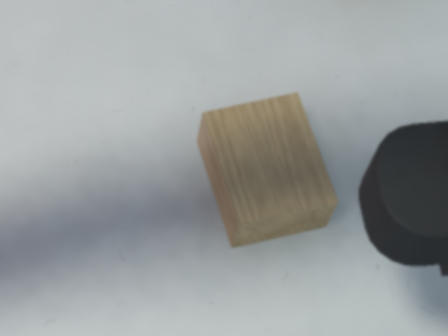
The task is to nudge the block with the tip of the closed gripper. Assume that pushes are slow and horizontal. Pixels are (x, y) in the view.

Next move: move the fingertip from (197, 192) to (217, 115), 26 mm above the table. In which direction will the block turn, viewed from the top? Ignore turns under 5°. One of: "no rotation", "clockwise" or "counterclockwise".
clockwise
